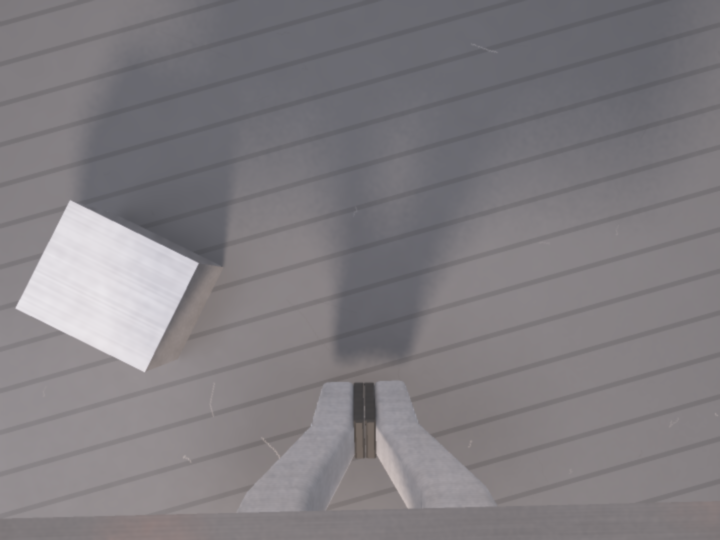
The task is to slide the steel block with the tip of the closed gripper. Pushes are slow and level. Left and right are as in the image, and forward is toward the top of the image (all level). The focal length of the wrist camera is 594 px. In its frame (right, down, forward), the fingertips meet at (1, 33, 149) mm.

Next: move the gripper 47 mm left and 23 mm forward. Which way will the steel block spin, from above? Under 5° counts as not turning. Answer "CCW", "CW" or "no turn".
no turn
